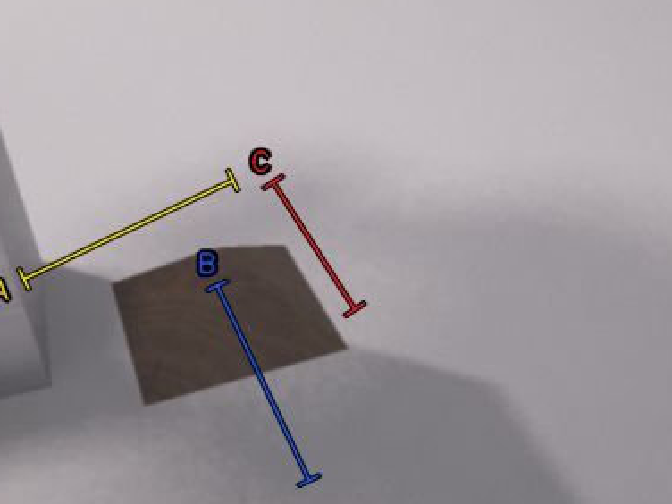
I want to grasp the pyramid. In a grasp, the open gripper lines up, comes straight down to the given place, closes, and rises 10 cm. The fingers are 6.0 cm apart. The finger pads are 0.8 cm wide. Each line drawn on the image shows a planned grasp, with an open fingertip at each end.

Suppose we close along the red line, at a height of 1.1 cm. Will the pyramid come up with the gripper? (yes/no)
no
